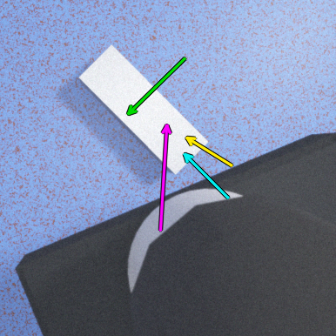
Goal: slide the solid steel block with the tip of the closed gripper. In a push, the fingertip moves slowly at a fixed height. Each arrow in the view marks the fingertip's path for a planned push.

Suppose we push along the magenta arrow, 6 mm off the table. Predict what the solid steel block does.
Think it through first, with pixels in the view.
The push goes from [160, 230] to [166, 125].
In the view, it goes mostly up.
The center of mass is at [141, 111].
The push's line passes right of the center of mass.
Pushing up, right of the center of mass, turns it counterclockwise.
Answer: It slides, and turns counterclockwise by about 25° (seen from above).
